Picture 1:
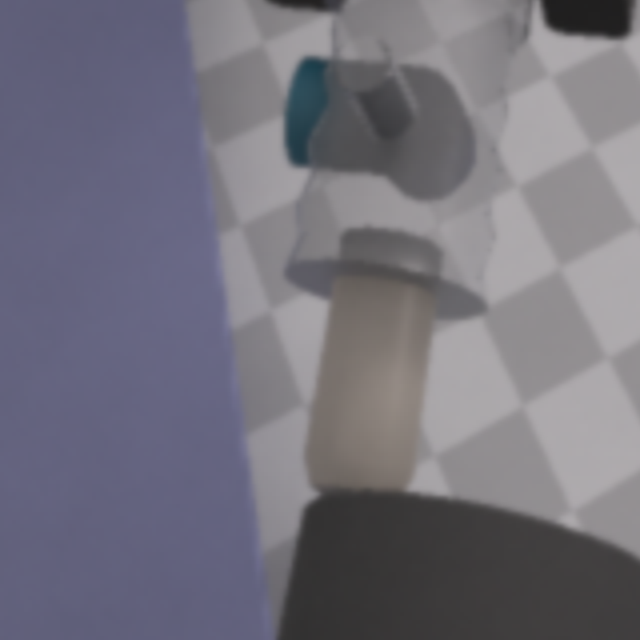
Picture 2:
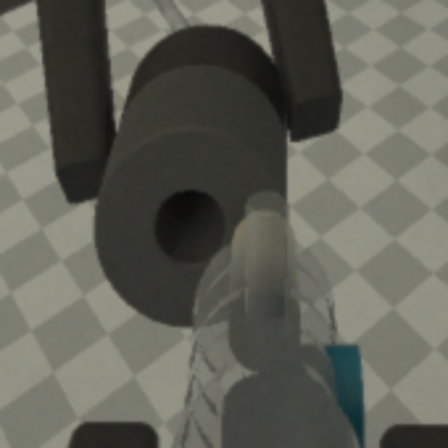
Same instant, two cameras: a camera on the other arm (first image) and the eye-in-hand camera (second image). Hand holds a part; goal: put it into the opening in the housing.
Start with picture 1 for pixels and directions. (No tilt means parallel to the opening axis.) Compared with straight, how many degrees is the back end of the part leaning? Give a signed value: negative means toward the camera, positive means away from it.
-5°
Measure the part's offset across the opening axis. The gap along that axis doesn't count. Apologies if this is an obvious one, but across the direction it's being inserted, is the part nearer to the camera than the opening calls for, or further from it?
further
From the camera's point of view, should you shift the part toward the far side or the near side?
The near side
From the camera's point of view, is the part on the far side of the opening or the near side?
The far side
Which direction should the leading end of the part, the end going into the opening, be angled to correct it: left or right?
left
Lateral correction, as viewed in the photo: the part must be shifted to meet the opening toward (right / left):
Right
